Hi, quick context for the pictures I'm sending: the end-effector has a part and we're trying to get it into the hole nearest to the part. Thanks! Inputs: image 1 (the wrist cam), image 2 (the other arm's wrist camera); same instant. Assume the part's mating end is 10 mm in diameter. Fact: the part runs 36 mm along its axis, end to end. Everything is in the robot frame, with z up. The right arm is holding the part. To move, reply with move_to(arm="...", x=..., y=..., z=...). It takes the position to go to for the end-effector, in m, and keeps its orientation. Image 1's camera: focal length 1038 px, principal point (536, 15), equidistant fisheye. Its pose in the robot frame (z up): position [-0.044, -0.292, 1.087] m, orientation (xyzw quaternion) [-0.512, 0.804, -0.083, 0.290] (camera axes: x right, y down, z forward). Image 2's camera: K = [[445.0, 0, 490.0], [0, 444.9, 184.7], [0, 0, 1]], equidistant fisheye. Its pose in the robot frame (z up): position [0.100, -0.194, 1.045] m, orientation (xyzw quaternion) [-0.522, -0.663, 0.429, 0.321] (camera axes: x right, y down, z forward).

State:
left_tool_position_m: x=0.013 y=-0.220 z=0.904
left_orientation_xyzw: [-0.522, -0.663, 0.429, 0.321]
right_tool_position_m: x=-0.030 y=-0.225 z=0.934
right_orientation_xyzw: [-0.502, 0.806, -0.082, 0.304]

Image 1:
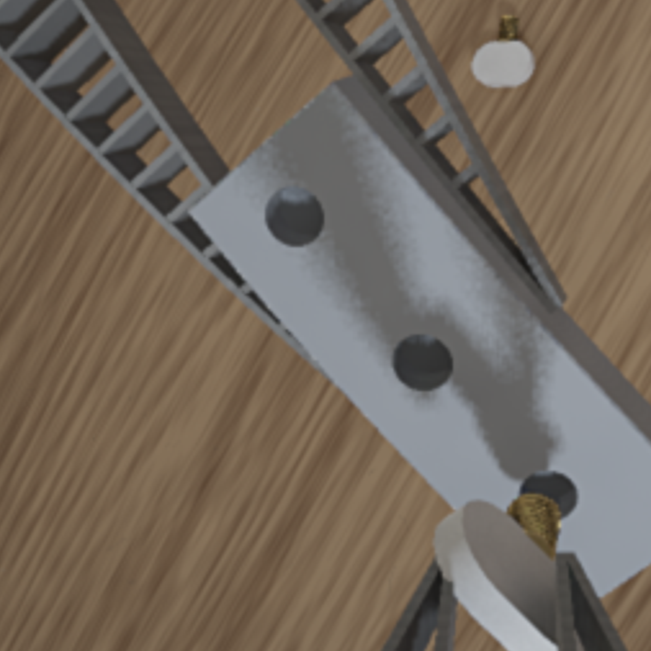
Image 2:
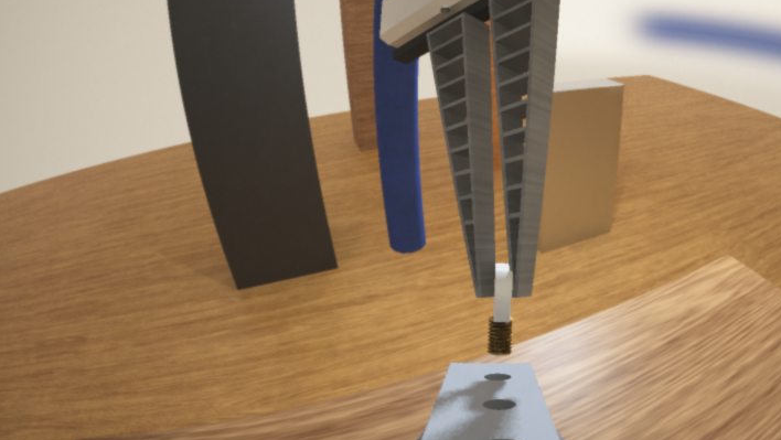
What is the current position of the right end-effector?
x=-0.030 y=-0.225 z=0.934
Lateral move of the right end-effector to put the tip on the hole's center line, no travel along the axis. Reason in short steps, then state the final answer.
Now at x=-0.030 y=-0.225 z=0.934
Move by x=-0.002 y=-0.001 z=-0.001
x: -0.030 - 0.002 = -0.032
y: -0.225 - 0.001 = -0.226
z: 0.934 - 0.001 = 0.933
Answer: move_to(arm="right", x=-0.032, y=-0.226, z=0.933)
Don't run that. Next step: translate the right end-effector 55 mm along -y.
move_to(arm="right", x=-0.030, y=-0.280, z=0.934)
